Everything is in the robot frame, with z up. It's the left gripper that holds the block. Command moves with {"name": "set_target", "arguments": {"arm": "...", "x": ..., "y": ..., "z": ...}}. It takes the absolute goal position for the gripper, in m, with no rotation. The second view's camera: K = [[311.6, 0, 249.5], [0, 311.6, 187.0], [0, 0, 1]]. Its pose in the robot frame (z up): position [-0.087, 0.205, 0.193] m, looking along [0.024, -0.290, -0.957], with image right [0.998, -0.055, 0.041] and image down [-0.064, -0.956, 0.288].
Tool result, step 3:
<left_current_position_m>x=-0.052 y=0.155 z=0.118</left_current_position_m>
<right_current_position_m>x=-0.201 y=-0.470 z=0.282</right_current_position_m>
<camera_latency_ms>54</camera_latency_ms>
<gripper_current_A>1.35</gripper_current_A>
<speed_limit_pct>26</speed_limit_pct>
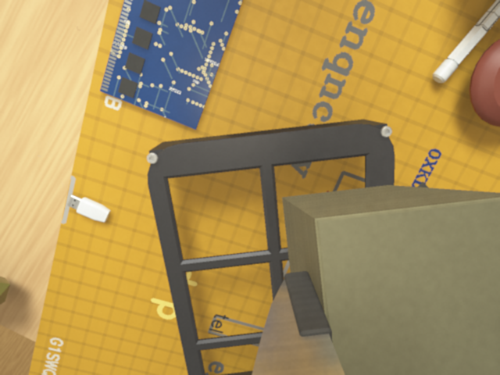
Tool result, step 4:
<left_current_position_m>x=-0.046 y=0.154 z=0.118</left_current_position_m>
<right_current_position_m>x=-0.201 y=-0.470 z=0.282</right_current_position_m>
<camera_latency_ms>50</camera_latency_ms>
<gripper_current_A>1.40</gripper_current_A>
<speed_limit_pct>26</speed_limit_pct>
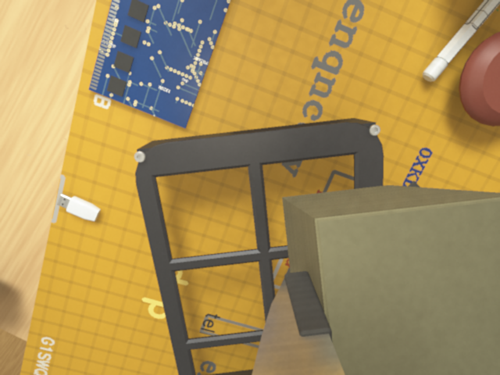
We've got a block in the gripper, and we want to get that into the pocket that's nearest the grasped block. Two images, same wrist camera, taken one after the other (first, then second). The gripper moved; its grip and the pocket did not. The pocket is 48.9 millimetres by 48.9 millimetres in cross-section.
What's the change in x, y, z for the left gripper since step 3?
x=0.006 y=-0.001 z=0.000

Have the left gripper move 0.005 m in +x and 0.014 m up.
{"name": "set_target", "arguments": {"arm": "left", "x": -0.041, "y": 0.154, "z": 0.132}}
